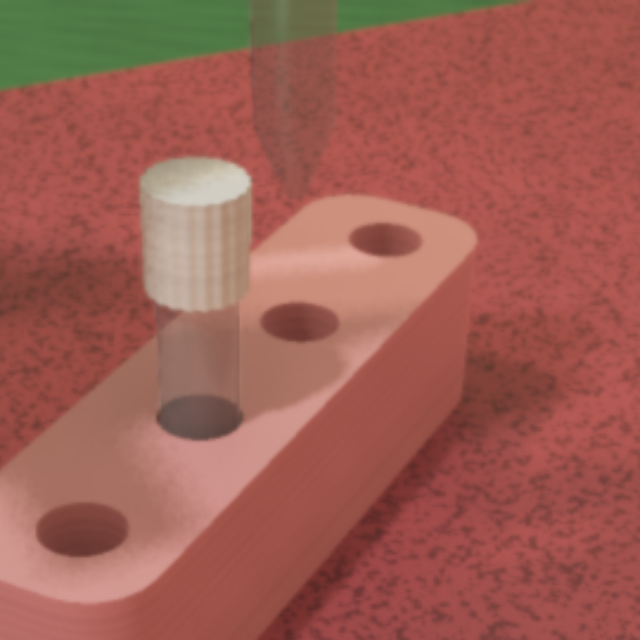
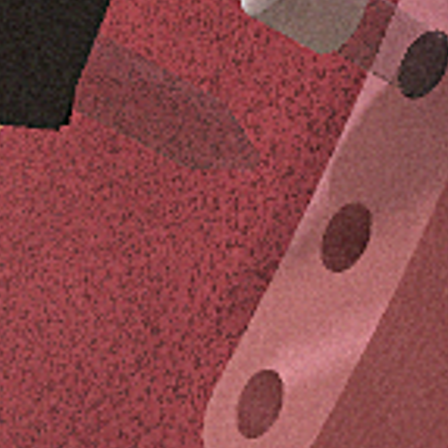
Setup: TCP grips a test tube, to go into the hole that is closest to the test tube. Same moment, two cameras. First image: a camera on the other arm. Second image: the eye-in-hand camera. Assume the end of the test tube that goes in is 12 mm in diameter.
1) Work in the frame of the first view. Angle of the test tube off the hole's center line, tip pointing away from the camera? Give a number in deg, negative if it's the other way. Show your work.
Tip at (295, 194)
20 mm back along its center line: (293, 58)
If it were straight, that would be at (298, 56)
The difference has a component of 1.8 px nearer to the camera
At about 2.75 px/mm, that's 1.8 / 2.75 = 0.7 mm
Its rear end leans asin(0.7 / 20) = 2° that way, so its tip points further from the camera
Answer: 2

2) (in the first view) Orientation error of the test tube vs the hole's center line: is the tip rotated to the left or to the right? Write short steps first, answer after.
Tip at (295, 194)
20 mm back along its center line: (293, 58)
If it were straight, that would be at (298, 56)
The difference has a component of 5.5 px to the left
At about 7.09 px/mm, that's 5.5 / 7.09 = 0.8 mm
Its rear end leans asin(0.8 / 20) = 2° that way, so its tip points to the right
Answer: right

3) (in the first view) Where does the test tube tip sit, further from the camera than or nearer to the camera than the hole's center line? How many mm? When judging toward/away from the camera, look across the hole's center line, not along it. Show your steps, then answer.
The first view: tip at (295, 194), hole at (299, 321)
The second view: tip at (254, 161), hole at (345, 237)
Let g be the gap along the axis, d the offset away from the first view's camera, and s the offset to the right in the first view
s ≈ -1.2 mm
In the first view it looks 18.2 mm out along the axis: 0.88 g + 0.47 d = 18.2
In the second view it looks -4.9 mm across the axis (down is positive): 0.91 d + 0.41 s = -4.9
Solving: g = 23.3 mm, d = -4.8 mm
Answer: nearer, 4.8 mm

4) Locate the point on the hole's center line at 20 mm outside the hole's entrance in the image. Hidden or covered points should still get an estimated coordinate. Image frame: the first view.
(303, 201)

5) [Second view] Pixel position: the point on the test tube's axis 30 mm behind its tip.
(106, 81)

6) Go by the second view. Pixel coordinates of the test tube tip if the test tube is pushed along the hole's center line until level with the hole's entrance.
(354, 209)

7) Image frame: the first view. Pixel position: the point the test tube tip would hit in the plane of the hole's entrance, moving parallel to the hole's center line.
(292, 336)
